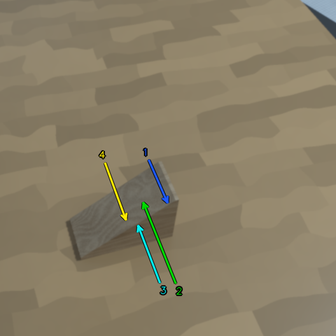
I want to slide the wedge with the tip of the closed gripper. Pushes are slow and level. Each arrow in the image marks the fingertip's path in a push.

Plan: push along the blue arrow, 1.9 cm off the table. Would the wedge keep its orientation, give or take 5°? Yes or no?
No
